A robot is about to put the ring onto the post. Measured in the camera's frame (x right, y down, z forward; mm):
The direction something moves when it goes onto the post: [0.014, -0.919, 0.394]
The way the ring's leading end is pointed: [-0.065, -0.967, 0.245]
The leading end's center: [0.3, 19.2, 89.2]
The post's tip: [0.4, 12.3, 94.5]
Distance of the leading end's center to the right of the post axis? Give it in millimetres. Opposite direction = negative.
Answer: 0

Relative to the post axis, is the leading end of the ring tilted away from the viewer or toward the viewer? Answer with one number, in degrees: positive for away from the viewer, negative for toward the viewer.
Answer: -9

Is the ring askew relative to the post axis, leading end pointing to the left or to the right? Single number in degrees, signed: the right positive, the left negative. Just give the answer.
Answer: -4

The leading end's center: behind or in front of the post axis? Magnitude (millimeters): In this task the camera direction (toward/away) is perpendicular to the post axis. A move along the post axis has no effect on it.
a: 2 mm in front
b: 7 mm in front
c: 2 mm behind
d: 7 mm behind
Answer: a
